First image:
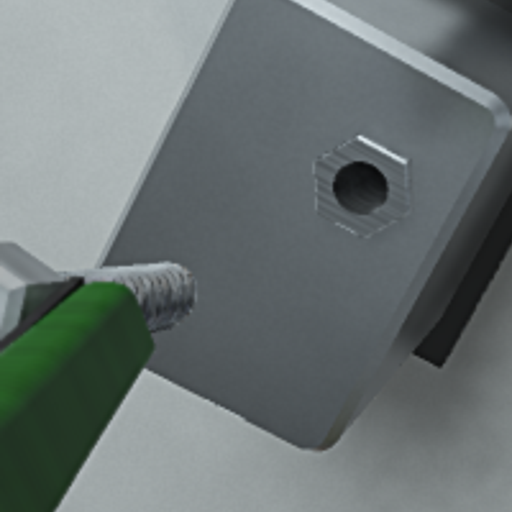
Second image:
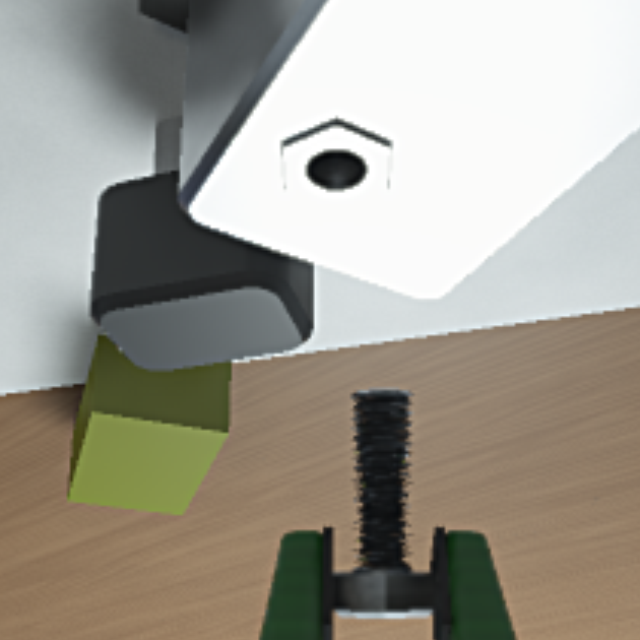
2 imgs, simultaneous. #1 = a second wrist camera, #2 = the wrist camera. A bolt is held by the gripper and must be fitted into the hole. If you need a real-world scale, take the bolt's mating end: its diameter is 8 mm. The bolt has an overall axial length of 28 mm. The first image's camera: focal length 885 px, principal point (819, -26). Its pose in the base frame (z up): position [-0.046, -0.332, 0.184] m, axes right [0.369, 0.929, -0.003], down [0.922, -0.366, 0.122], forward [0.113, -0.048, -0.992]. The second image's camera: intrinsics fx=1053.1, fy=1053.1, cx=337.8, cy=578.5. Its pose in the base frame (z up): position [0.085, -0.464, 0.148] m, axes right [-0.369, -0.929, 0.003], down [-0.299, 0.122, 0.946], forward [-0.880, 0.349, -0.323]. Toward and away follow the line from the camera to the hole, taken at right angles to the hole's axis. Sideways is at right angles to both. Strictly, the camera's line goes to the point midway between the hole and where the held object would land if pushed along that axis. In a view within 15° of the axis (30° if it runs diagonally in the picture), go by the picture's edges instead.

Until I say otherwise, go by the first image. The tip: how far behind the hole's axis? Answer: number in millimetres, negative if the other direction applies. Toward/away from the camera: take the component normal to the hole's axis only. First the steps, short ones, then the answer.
The first image: tip at (166, 296), hole at (360, 188)
The second image: tip at (381, 392), hole at (336, 170)
Let g be the gap along the axis, d the offset away from the first image's camera, and s the offset downward in the first image
s ≈ -2.7 mm
In the first image it looks 23.3 mm out along the axis: 0.55 g + 0.83 d + 0.01 s = 23.3
In the second image it looks 26.2 mm out along the axis: 0.77 g - 0.36 d - 0.53 s = 26.2
Solving: g = 34.6 mm, d = 5.2 mm
So: +5.2

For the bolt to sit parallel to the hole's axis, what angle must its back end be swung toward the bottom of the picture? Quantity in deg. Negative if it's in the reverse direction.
+18
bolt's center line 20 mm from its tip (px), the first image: (21, 316)
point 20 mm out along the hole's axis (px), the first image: (285, 240)
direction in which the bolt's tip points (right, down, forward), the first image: [0.01, 0.25, 0.97]
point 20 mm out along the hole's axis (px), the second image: (336, 295)
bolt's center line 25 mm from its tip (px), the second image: (382, 589)
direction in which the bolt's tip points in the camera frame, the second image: [-0.01, -1.00, -0.05]
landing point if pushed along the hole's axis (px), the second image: (377, 167)
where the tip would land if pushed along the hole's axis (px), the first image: (325, 191)
